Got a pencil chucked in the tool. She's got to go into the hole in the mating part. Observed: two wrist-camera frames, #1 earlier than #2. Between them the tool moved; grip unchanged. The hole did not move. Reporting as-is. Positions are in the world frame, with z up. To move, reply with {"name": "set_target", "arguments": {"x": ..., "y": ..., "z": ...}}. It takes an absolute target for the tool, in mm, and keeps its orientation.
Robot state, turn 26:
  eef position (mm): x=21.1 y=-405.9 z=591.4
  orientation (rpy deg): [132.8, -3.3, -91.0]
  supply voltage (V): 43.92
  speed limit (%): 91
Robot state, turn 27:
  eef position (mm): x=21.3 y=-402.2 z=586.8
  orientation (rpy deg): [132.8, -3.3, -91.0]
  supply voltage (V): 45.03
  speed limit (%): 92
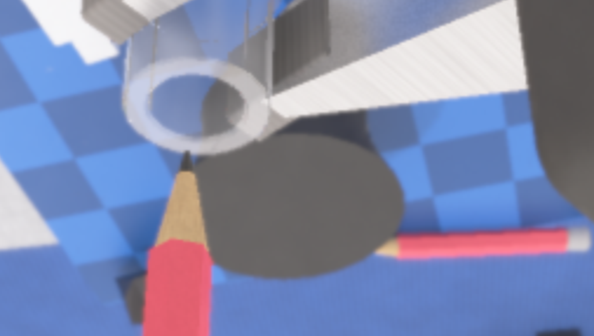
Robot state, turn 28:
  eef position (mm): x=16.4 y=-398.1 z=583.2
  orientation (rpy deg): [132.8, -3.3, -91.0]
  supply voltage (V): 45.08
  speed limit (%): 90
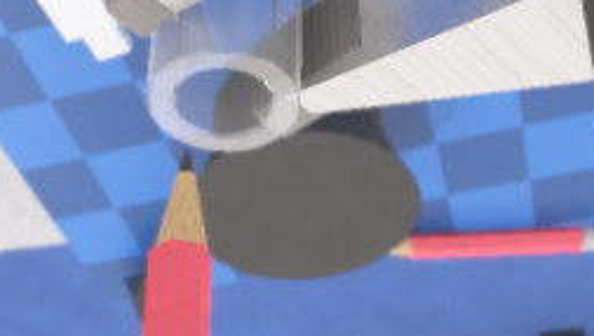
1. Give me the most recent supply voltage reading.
45.08 V

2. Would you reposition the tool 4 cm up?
{"name": "set_target", "arguments": {"x": 16.4, "y": -398.1, "z": 623.2}}

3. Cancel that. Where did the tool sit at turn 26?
x=21.1 y=-405.9 z=591.4
